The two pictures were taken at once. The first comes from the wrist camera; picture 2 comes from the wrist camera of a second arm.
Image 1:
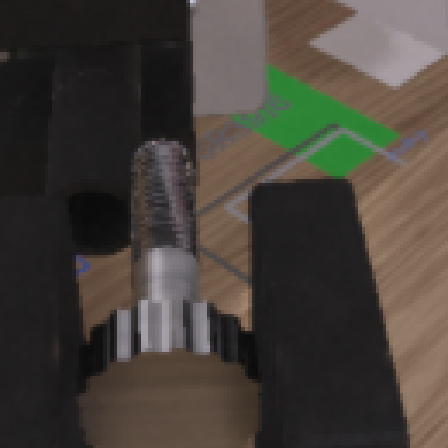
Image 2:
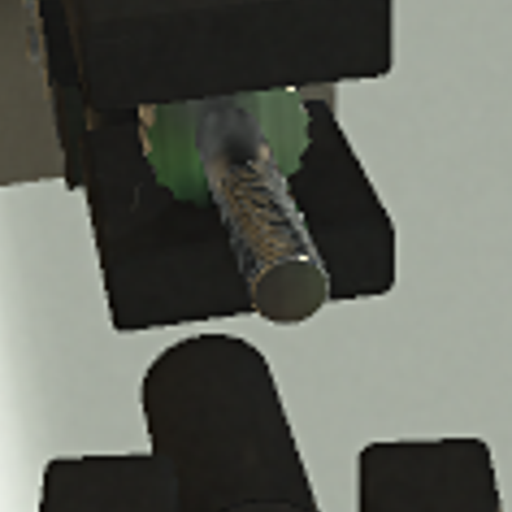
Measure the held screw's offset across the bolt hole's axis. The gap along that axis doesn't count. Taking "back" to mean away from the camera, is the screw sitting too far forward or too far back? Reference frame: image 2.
too far forward
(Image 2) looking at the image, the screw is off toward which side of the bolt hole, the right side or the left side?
the right side
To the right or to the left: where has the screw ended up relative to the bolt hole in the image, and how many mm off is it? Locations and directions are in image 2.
To the right, 8.1 mm
